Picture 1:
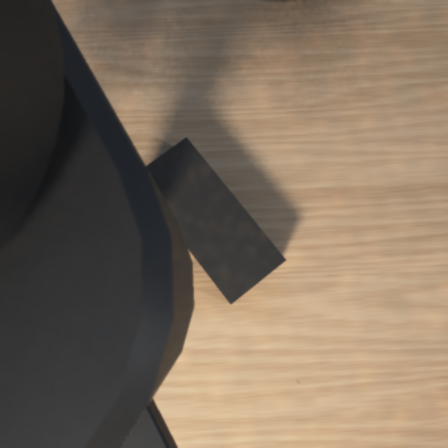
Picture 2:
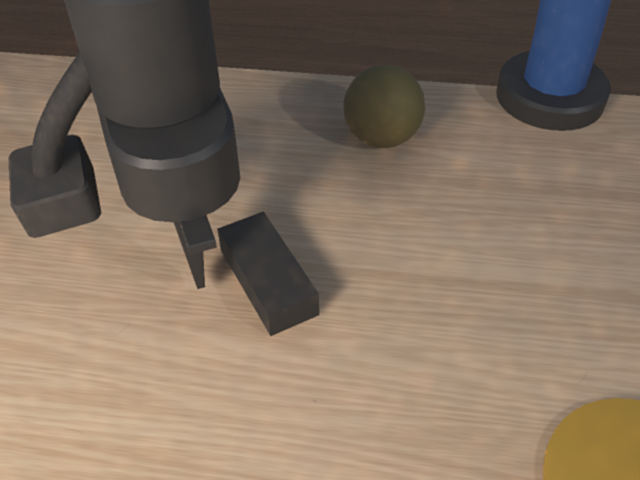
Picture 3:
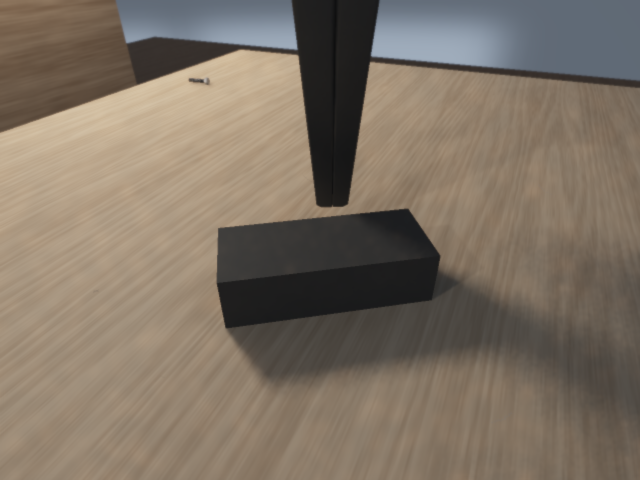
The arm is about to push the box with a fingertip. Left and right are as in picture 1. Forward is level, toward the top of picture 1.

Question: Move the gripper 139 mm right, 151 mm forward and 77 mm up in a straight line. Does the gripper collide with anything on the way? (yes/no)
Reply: yes
